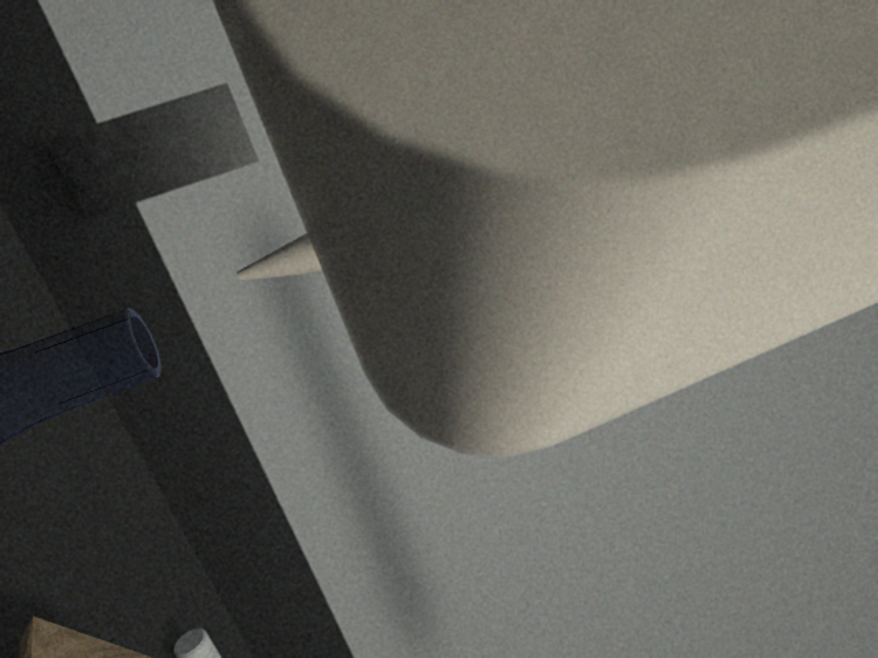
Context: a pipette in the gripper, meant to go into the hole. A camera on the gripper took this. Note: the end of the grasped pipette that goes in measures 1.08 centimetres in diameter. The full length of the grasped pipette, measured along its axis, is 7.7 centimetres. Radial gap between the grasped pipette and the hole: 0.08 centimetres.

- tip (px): (238, 276)
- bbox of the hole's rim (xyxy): [131, 316, 157, 367]
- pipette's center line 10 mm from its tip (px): (281, 262)
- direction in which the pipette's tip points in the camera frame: [-0.92, 0.33, -0.21]
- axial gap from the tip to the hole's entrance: 24.4 mm
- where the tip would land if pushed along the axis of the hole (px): (129, 315)
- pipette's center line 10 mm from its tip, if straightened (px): (280, 261)
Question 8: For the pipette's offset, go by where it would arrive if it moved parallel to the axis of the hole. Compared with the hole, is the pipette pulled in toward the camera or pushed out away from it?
Pulled in
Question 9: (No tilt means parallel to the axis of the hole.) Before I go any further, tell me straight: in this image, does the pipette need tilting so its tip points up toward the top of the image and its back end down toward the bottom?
No
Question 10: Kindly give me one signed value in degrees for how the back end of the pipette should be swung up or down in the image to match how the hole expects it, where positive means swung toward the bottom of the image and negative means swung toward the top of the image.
-2°
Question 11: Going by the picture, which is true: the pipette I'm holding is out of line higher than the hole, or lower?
higher
